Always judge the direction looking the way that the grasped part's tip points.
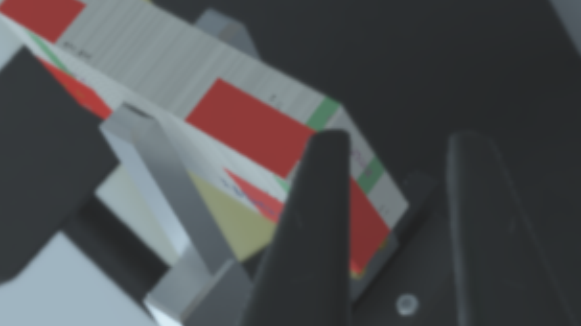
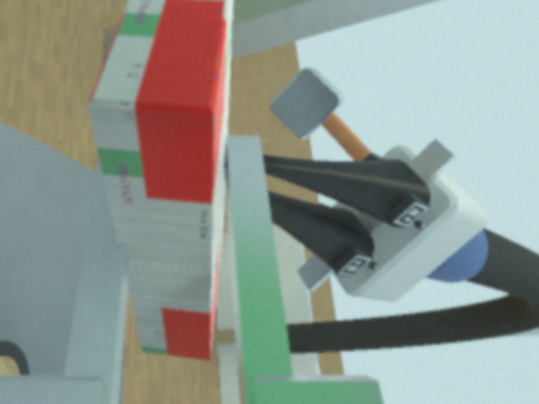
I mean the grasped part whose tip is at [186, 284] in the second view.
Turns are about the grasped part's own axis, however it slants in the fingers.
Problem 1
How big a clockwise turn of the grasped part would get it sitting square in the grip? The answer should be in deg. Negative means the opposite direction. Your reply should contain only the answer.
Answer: -8

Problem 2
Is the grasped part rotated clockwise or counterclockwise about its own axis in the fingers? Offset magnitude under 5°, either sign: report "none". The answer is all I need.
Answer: Clockwise
